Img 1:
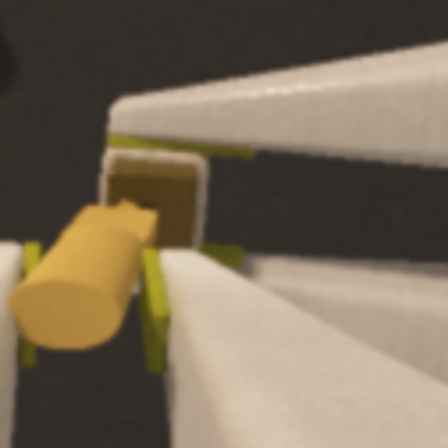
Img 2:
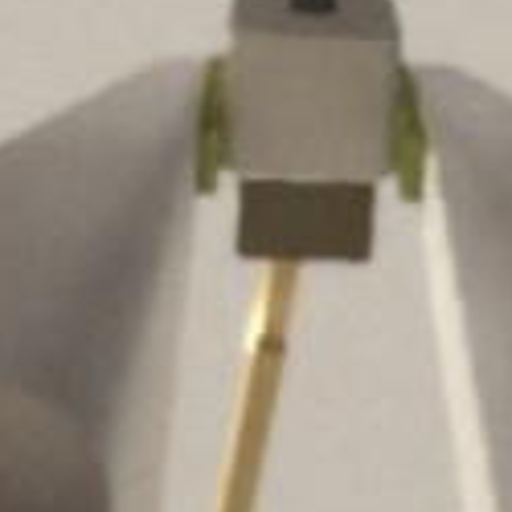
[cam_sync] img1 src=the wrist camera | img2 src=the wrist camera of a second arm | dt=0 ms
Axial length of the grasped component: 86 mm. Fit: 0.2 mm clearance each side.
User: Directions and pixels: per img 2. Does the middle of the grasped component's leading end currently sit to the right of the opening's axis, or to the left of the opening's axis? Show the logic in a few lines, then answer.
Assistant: Tip at [284, 262], opening at [302, 235]
Gap along the axis ≈ 4.6 mm
Pushed straight in, it lands at [286, 222]
Its miss has a component of 16.3 px to the left
Scale that way ≈ 9.55 px/mm
Offset = 16.3 / 9.55 = 1.7 mm
Answer: left
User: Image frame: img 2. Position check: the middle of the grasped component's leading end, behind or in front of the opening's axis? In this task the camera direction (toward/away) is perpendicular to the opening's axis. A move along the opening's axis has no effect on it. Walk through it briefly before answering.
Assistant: Img 2: tip at [284, 262], opening at [302, 235]
Img 1: tip at [126, 213], opening at [148, 217]
Let g be the gap along the axis, d the offset away from img 2's camera, and s the offset to the right in img 2
s ≈ -1.7 mm
In img 2 it looks 3.0 mm out along the axis: 0.92 g - 0.39 d = 3.0
In img 1 it looks -3.5 mm across the axis (right is positive): -0.98 d + 0.2 s = -3.5
Solving: g = 4.6 mm, d = 3.2 mm
Answer: behind
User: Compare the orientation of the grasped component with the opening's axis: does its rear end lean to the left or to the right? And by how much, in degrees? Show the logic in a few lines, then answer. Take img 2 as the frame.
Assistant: Tip at [284, 262]
20 mm back along its center line: [251, 422]
If it were straight, that would be at [278, 425]
The difference has a component of 26.6 px to the left
At about 9.01 px/mm, that's 26.6 / 9.01 = 3.0 mm
Its rear end leans asin(3.0 / 20) = 9° that way, so its tip points to the right
Answer: left, 9°
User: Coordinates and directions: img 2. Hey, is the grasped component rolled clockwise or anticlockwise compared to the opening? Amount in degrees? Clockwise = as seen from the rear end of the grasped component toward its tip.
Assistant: Unclear from this view: somewhere between 25° clockwise and 8° anticlockwise. A closer look or another angle would help.
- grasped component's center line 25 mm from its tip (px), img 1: [113, 233]
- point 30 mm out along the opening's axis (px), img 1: [133, 274]
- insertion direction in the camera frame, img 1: [0.13, -0.34, 0.93]
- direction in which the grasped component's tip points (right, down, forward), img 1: [0.12, -0.20, 0.97]
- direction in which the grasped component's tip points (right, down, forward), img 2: [0.17, -0.92, -0.34]
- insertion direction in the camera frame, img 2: [0.02, -0.94, -0.34]
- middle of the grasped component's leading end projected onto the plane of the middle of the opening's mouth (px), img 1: [128, 205]
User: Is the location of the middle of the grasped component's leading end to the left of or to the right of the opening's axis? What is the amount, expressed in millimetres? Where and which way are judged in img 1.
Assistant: left, 3.5 mm
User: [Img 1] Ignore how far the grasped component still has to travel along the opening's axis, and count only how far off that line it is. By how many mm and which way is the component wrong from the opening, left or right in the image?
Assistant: 3.5 mm left
